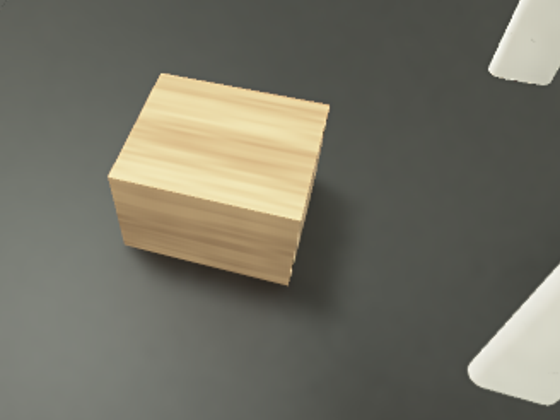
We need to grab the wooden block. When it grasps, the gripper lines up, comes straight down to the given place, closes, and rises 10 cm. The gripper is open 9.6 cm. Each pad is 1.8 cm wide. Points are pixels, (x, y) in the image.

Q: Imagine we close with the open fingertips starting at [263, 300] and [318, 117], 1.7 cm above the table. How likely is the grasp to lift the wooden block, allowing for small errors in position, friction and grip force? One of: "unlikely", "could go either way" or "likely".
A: likely
